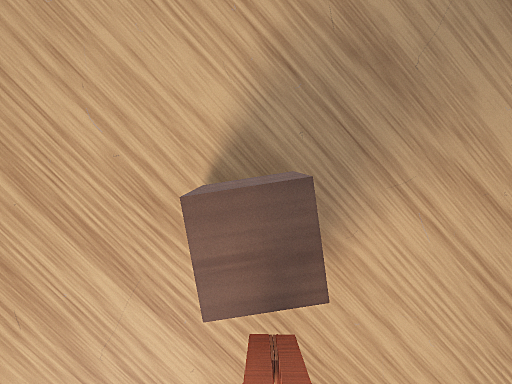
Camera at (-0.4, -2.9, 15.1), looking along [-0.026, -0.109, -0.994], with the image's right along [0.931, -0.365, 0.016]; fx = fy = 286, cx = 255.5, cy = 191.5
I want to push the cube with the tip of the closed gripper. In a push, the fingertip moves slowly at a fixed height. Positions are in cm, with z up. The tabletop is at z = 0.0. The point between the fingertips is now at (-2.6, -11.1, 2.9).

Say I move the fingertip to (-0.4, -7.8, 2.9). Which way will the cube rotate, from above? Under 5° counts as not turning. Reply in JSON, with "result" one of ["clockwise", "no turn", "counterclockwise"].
{"result": "counterclockwise"}

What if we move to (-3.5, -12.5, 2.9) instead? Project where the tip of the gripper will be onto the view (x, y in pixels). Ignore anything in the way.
(263, 378)

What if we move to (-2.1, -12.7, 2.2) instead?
(292, 359)

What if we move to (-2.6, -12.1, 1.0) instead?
(276, 338)
